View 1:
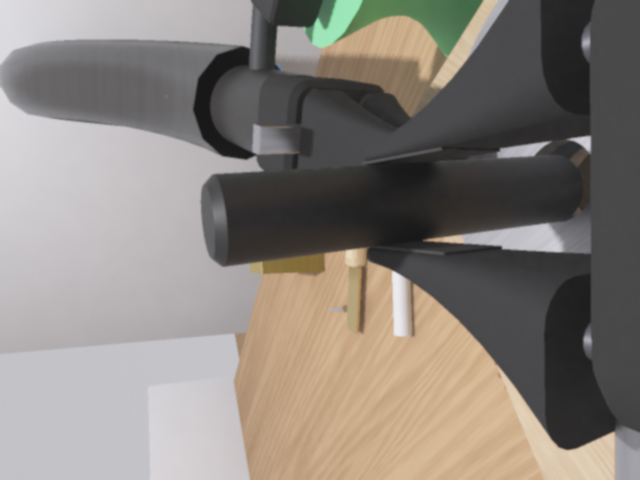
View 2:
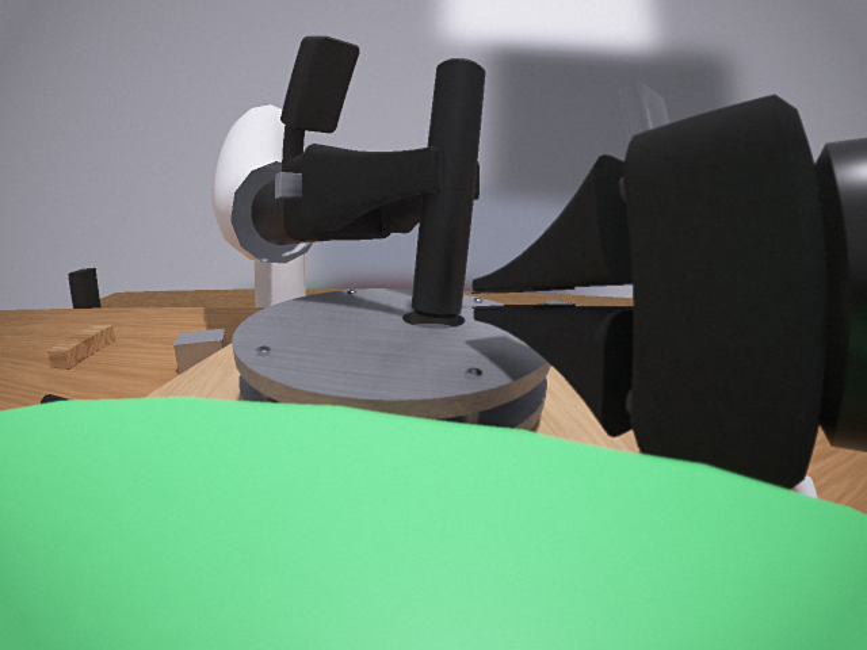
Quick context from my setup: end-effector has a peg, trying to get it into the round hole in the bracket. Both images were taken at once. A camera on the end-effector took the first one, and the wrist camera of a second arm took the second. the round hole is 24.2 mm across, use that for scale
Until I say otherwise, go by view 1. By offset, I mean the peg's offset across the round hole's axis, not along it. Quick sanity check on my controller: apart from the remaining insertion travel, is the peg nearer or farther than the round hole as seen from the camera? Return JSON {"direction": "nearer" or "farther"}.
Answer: {"direction": "nearer"}
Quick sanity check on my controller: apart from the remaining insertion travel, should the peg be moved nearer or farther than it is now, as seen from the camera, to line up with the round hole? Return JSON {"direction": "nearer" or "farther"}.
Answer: {"direction": "farther"}
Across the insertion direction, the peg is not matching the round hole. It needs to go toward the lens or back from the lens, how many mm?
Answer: Back from the lens, 1 mm.
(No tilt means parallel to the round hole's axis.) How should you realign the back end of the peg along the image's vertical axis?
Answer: Tilt it up
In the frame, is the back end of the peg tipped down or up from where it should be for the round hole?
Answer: down
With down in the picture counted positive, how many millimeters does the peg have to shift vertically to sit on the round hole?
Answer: -2 mm
